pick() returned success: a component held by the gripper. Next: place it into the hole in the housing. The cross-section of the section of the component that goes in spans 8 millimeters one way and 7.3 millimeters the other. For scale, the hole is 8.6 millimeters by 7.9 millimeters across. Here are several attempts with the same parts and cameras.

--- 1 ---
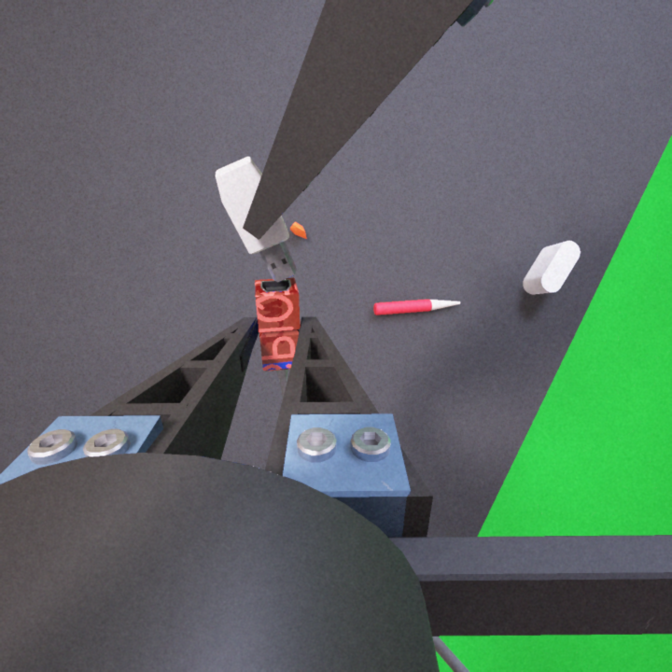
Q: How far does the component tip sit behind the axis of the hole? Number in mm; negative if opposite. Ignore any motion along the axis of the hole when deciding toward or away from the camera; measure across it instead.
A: 0
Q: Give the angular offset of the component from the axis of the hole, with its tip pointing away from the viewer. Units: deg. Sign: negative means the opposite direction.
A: +5
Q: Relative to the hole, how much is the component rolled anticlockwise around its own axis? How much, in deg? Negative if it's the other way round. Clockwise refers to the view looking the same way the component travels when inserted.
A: +1
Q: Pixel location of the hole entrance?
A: (276, 285)
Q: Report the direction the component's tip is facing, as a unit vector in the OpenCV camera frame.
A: [0.33, 0.73, 0.60]
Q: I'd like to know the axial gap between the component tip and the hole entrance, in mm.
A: 4

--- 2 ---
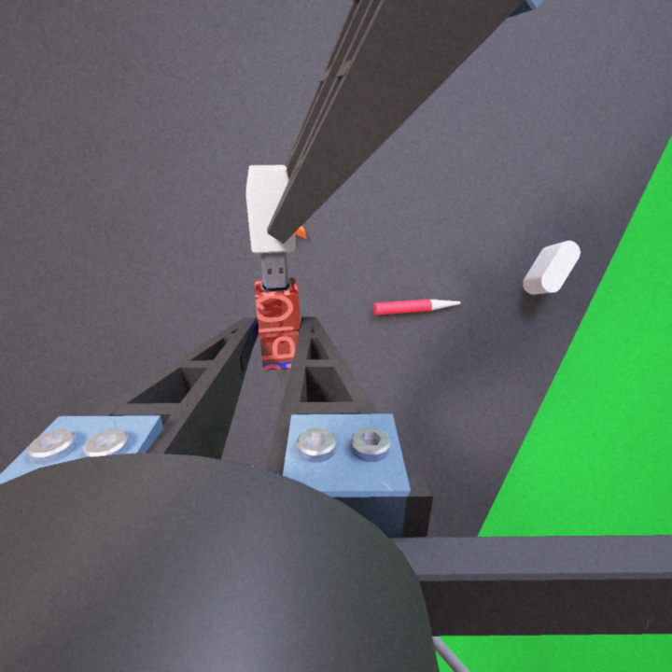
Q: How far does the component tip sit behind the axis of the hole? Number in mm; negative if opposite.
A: 0
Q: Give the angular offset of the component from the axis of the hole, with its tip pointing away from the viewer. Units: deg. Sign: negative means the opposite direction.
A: 0
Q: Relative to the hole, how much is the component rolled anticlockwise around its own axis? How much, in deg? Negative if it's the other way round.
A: 0
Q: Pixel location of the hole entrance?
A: (276, 285)
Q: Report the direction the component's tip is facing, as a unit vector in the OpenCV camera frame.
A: [-0.01, 0.85, 0.52]
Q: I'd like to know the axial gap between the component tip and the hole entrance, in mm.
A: 1

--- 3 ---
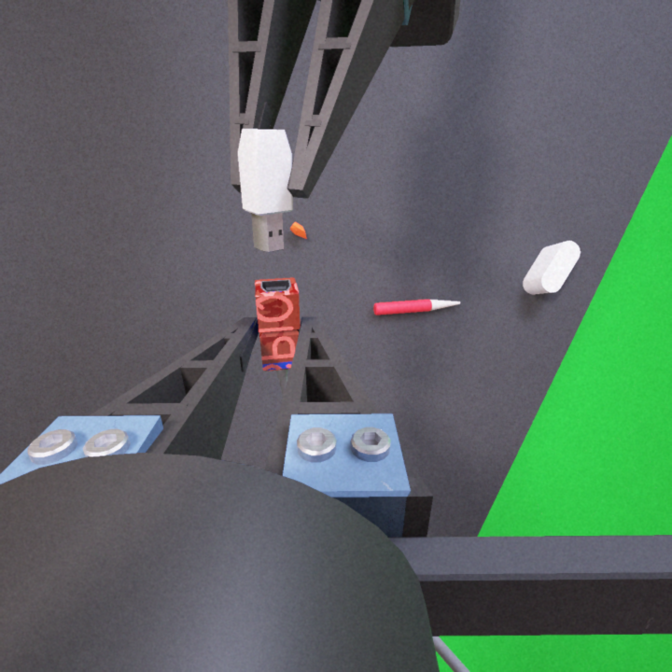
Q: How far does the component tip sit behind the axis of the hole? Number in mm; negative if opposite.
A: +9
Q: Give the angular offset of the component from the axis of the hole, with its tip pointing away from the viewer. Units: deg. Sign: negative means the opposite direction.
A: -2
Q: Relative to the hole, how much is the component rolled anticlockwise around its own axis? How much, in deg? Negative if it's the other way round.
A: +29
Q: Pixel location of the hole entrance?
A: (276, 285)
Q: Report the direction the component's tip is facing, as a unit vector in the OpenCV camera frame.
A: [-0.02, 0.87, 0.49]
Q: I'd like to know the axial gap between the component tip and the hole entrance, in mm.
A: 9

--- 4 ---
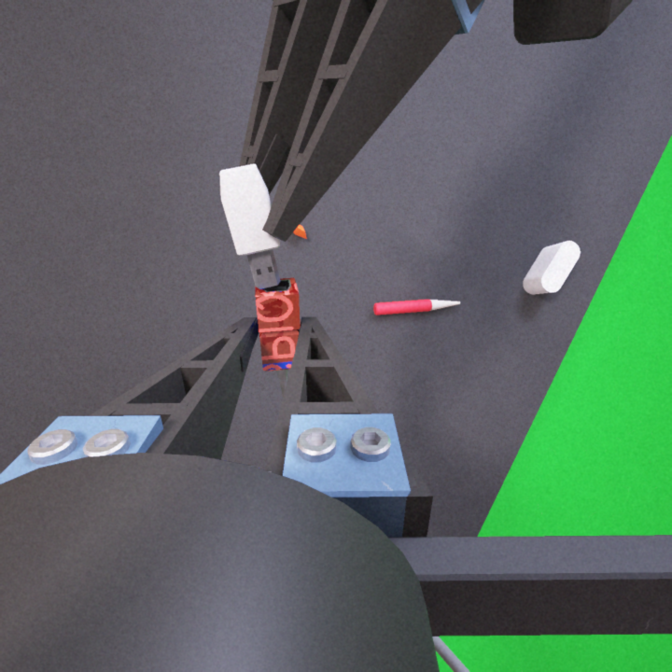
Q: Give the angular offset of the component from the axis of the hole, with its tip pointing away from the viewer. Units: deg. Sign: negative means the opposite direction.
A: -2
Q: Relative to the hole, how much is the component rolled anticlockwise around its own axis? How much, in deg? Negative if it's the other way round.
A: +2
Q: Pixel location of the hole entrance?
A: (276, 285)
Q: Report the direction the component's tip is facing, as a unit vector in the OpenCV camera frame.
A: [0.15, 0.85, 0.51]
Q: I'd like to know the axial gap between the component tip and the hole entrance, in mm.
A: 1

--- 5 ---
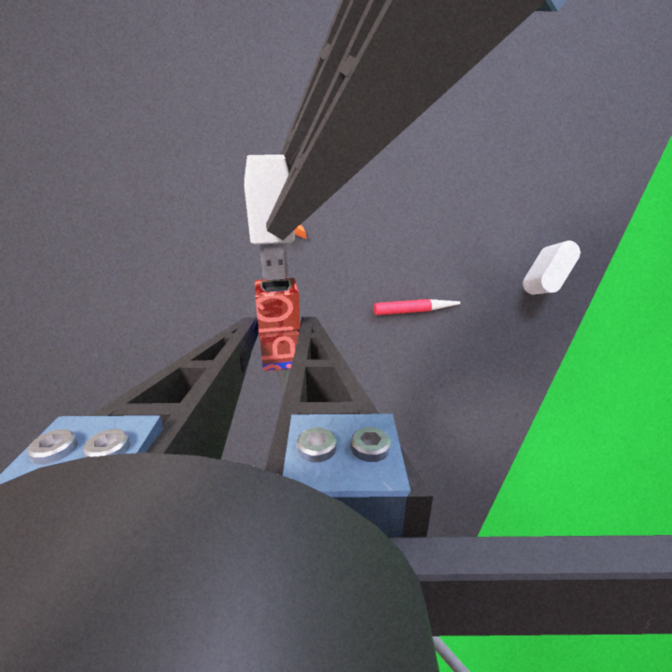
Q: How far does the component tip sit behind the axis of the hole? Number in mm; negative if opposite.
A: 0
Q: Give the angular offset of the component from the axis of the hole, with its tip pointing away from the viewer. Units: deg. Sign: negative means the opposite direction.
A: 0
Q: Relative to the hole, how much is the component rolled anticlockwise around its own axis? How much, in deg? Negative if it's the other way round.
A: 0
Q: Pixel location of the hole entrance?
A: (276, 285)
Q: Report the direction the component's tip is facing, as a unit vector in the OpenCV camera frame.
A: [0.00, 0.85, 0.52]
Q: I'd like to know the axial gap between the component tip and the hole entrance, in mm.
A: 3

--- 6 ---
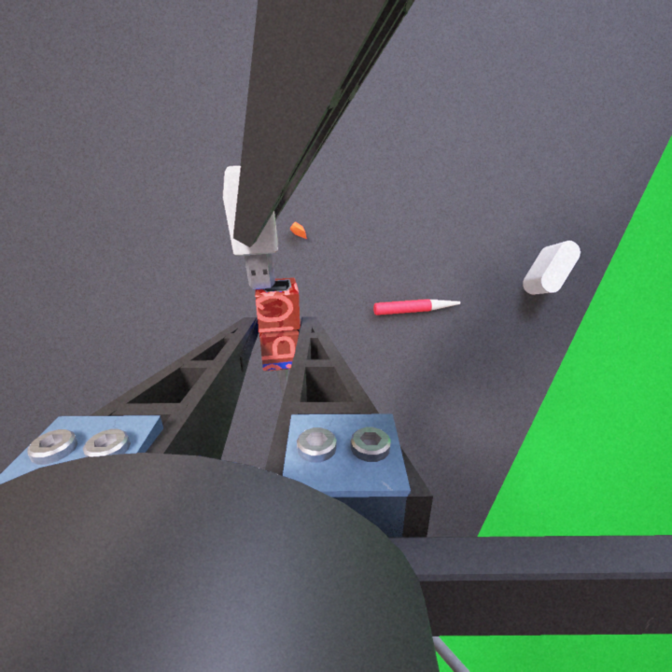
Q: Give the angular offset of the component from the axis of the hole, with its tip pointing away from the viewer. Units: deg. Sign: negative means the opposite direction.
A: +3
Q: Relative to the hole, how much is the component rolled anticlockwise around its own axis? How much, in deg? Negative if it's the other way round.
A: -3
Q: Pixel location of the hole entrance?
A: (276, 285)
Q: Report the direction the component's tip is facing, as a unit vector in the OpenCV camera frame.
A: [0.03, 0.82, 0.57]
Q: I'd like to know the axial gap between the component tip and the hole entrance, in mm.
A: 1

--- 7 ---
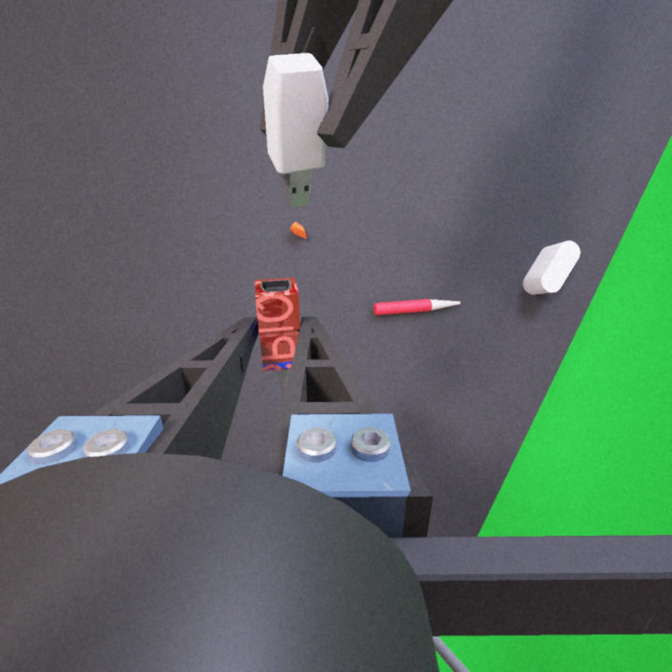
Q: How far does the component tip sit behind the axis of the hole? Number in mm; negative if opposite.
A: +1
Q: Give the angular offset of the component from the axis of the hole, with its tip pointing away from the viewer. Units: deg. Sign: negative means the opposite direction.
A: +25
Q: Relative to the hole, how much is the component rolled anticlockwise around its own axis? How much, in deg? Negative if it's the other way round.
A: +11
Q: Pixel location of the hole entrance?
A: (276, 285)
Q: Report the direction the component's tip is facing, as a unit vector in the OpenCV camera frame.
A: [-0.07, 0.56, 0.83]
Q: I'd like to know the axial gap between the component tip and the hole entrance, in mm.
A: 26

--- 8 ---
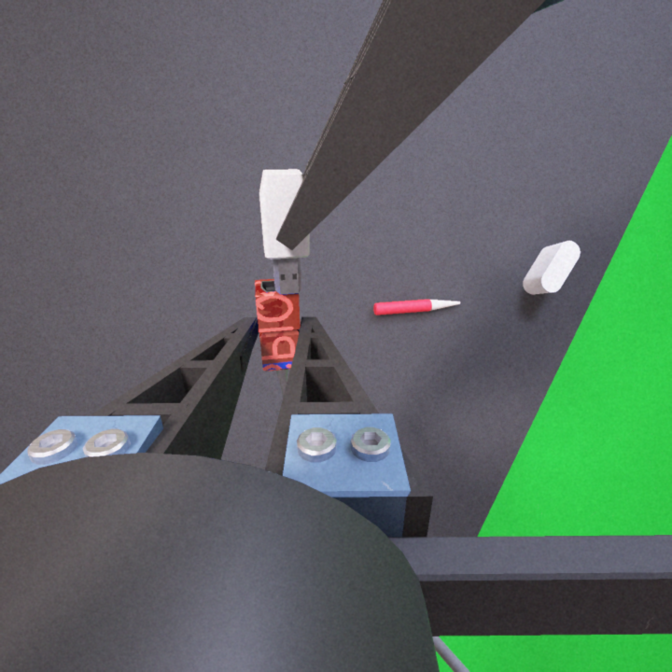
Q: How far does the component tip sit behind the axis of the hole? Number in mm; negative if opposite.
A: -3
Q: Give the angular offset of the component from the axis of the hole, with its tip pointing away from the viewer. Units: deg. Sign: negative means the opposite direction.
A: 0
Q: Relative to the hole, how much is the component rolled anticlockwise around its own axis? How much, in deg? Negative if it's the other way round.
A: +1
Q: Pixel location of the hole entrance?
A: (276, 285)
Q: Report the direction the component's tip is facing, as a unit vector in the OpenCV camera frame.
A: [-0.01, 0.85, 0.52]
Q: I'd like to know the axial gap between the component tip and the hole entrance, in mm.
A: 0
